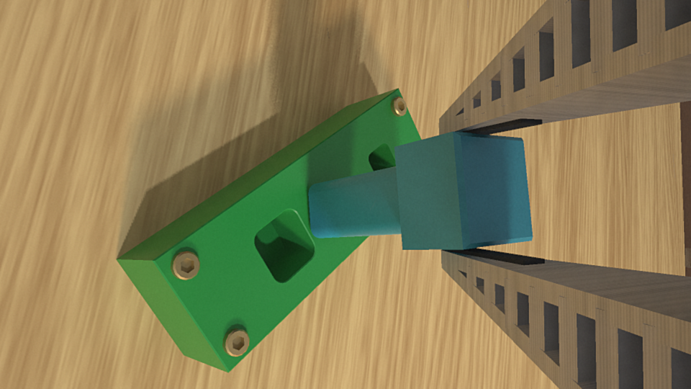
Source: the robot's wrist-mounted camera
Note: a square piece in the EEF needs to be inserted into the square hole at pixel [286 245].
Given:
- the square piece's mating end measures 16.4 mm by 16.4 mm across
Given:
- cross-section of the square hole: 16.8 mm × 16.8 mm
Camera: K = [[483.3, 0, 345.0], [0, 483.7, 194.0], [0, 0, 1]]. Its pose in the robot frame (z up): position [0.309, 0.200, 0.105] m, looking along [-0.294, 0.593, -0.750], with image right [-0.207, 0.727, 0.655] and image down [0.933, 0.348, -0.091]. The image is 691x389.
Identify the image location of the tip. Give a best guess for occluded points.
(331, 210)

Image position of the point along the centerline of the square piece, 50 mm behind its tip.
(457, 194)

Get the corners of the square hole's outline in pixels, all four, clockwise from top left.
(250, 237), (292, 204), (318, 252), (280, 287)

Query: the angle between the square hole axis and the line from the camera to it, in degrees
34.0°

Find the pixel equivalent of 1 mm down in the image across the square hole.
3.5

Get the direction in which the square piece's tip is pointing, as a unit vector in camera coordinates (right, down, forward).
[-0.59, 0.10, 0.80]

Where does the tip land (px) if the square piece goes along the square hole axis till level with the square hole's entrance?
(327, 210)

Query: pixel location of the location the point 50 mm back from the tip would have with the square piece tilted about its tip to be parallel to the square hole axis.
(468, 195)

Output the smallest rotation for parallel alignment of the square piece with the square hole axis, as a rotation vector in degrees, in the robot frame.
[-5, -1, 0]

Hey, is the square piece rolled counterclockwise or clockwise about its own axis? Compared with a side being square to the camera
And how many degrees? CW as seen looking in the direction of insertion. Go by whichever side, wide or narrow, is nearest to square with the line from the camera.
clockwise, 4.0°

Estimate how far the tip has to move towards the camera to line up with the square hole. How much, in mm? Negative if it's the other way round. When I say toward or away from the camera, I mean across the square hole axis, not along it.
15.9

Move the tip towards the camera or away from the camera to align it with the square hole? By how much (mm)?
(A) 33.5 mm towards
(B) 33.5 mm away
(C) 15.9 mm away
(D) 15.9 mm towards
D

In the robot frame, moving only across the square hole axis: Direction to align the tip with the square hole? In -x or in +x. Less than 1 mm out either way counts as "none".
+x

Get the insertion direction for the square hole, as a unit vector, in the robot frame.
[0.00, 0.00, -1.00]

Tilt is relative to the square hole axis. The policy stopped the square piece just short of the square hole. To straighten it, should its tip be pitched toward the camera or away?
Its tip should be pitched toward the camera.

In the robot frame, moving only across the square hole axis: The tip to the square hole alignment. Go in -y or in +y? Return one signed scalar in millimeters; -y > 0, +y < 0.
11.4

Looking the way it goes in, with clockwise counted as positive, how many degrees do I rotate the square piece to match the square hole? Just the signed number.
-30.7

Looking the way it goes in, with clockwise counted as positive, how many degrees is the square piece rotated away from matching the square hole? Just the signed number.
+30.7
